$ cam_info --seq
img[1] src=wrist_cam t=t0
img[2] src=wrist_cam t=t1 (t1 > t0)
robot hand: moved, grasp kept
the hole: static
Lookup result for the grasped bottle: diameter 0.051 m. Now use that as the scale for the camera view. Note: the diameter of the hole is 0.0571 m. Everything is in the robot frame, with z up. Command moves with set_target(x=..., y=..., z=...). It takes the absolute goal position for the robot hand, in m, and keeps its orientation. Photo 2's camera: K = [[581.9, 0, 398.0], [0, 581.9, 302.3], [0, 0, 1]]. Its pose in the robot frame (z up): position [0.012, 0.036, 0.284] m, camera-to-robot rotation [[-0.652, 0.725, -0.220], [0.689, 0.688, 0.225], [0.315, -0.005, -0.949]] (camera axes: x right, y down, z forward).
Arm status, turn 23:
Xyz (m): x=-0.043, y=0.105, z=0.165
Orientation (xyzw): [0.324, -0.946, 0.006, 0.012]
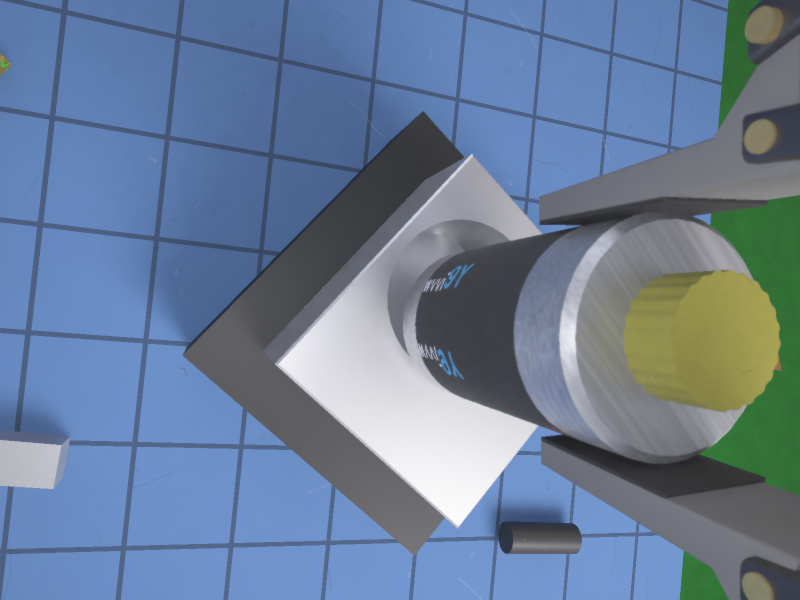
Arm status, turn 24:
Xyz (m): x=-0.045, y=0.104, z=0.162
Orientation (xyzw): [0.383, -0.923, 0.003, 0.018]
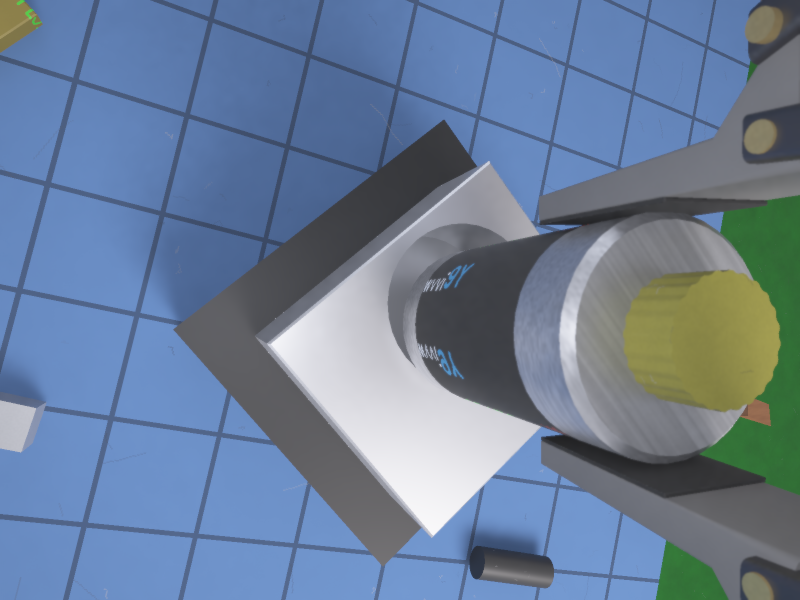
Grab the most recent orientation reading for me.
[0.383, -0.923, 0.003, 0.018]
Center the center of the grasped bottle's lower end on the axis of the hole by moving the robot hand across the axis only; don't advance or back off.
set_target(x=-0.049, y=0.098, z=0.162)
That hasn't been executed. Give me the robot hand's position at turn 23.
x=-0.043, y=0.105, z=0.165
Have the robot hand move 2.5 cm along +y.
set_target(x=-0.045, y=0.129, z=0.162)
